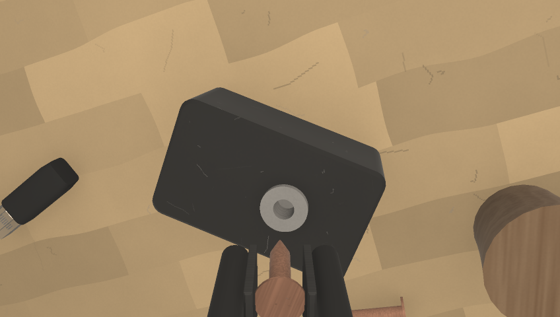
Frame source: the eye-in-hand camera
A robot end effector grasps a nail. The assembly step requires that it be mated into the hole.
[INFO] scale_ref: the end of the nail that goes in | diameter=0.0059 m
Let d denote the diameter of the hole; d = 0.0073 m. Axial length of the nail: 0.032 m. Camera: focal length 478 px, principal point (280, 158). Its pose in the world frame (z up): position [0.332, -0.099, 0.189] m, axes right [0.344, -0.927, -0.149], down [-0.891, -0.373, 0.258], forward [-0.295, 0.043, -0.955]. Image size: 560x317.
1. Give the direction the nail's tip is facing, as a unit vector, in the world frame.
[-0.01, 0.15, -0.99]
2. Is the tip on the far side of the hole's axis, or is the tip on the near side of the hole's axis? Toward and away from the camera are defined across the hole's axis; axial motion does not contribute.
far side
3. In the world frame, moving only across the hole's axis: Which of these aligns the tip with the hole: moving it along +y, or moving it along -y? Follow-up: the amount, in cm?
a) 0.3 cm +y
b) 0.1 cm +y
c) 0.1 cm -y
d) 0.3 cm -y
a
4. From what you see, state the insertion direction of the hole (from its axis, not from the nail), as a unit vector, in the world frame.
[0.00, 0.00, -1.00]
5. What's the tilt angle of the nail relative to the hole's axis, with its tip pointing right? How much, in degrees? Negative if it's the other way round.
-8.8
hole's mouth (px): (283, 209)
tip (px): (280, 241)
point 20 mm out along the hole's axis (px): (274, 233)
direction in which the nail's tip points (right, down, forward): [0.00, -0.30, 0.95]
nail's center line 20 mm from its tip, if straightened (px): (268, 272)
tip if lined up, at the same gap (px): (275, 230)
